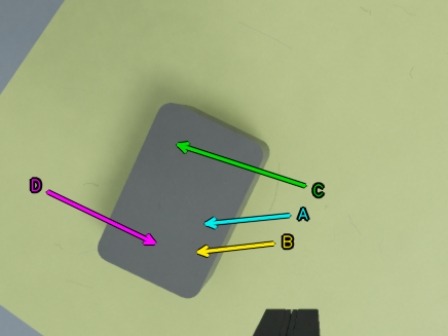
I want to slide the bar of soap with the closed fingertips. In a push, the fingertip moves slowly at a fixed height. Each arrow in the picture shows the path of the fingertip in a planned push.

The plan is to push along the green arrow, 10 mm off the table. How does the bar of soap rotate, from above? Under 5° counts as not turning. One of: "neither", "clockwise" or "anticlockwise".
anticlockwise
